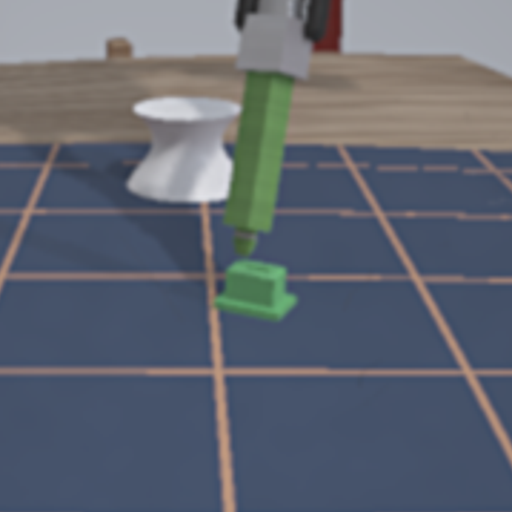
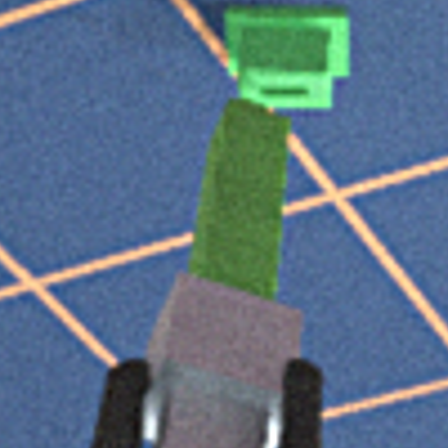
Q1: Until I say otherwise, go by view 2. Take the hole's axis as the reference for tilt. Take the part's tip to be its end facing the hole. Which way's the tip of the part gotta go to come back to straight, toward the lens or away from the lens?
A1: Toward
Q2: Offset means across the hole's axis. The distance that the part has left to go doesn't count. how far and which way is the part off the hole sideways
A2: 3.5 mm left
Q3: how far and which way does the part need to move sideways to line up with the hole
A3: 3.5 mm right
